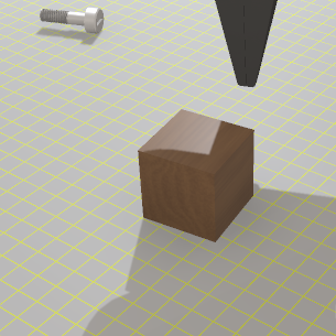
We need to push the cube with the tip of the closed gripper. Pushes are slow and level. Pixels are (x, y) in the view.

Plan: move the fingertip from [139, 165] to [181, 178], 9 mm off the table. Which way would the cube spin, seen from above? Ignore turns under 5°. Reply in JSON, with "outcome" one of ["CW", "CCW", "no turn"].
{"outcome": "CW"}
